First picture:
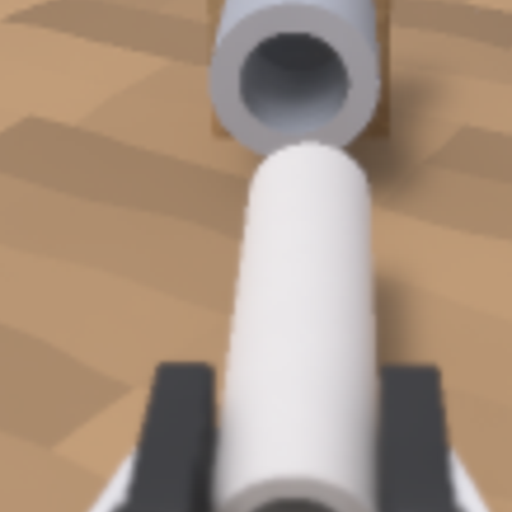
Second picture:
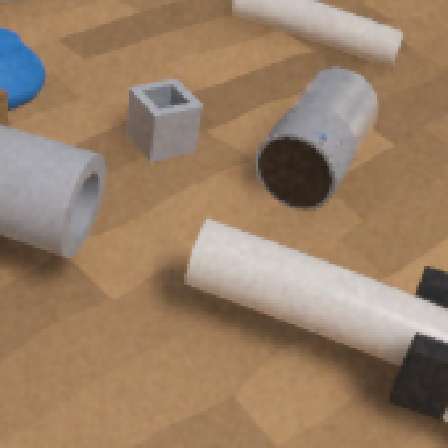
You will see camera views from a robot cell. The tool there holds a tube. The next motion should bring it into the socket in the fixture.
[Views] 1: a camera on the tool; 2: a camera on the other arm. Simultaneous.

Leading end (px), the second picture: [197, 251]
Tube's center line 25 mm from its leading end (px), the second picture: [293, 286]
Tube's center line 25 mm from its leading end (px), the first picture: [305, 291]

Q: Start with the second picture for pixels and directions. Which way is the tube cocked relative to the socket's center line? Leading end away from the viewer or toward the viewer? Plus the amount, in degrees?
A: 0 deg
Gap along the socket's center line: 29.0 mm
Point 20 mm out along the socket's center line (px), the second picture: [161, 232]
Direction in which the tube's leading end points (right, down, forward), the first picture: [0.00, -0.40, 0.92]
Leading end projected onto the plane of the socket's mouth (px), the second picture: [89, 214]
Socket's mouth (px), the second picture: [84, 206]
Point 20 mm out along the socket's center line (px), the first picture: [289, 137]

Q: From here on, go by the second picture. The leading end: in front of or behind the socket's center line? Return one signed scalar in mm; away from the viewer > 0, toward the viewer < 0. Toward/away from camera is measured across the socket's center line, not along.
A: 5.8

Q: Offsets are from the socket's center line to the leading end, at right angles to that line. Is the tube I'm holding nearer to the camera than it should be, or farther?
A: It's farther than it should be.
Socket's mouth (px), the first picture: [293, 83]
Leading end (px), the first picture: [309, 198]
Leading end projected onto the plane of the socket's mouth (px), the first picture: [313, 113]

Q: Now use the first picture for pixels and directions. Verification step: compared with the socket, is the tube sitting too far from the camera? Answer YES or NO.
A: YES

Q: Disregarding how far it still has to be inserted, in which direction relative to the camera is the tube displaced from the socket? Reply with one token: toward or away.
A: away
